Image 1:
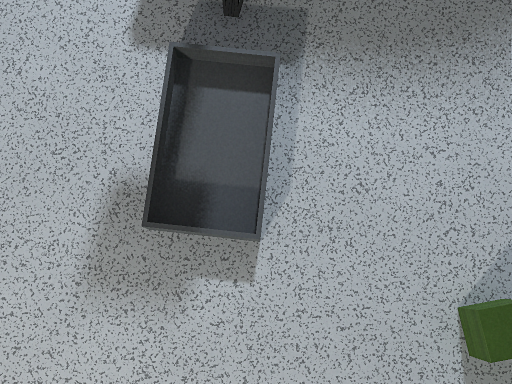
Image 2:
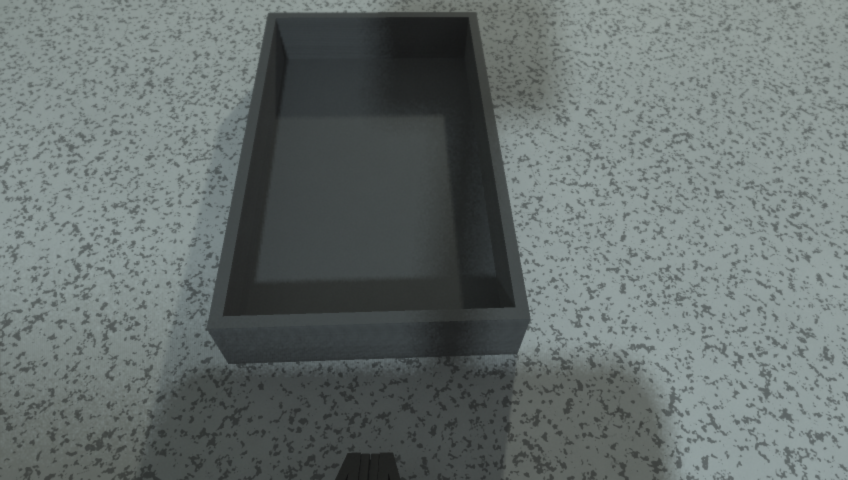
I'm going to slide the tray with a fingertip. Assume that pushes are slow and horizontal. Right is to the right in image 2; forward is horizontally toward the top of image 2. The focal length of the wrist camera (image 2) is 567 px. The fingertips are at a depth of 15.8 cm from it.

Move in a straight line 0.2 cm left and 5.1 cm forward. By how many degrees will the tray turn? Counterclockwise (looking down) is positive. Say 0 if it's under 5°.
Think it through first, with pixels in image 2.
The push goes from [370, 463] to [373, 303].
In image 2, it goes mostly up.
The center of mass is at [374, 166]. Projected to the push's height, it's at [373, 158].
The push's line passes through the center of mass.
Pushing up, through the center of mass, slides it with almost no turn.
Answer: 0

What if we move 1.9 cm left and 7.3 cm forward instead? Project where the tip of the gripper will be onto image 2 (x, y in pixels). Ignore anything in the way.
[327, 248]

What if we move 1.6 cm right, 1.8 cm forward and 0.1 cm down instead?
[426, 400]
